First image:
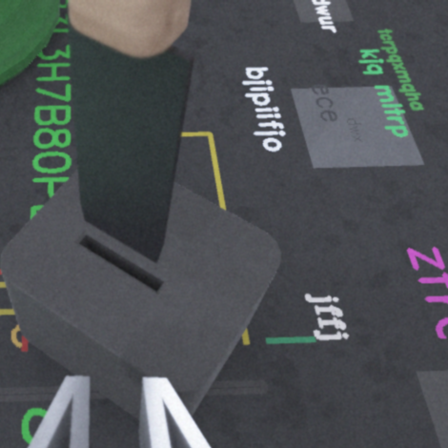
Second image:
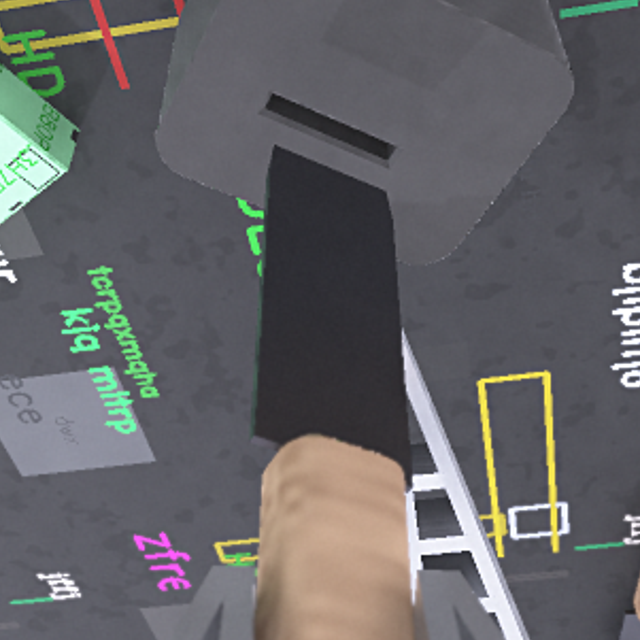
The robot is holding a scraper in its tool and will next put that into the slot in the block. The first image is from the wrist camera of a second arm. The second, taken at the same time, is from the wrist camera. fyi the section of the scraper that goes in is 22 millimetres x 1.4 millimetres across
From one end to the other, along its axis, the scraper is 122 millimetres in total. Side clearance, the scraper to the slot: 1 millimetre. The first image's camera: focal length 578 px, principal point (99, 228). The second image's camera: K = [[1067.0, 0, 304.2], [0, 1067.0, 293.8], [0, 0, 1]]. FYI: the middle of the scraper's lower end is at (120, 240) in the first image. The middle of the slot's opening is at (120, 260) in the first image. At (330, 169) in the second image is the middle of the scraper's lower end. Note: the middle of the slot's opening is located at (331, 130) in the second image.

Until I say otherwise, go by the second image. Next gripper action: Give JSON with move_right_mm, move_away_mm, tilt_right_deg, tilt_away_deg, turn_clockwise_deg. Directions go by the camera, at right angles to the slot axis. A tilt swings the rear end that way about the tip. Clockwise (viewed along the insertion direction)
{"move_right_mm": 0.3, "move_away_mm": -0.5, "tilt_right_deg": 0, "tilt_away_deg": 0, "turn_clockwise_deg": 0}
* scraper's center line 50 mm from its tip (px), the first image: (126, 82)
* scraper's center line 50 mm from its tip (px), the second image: (332, 400)
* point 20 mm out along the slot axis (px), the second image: (333, 203)
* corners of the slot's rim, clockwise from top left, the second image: (272, 95), (397, 149), (388, 163), (263, 111)
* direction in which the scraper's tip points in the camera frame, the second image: [0.01, -0.68, 0.73]
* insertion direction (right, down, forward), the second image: [0.01, -0.68, 0.73]
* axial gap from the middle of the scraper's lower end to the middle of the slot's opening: 10.5 mm
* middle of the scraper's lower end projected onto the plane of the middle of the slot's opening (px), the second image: (330, 133)
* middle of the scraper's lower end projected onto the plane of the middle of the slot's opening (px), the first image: (119, 262)
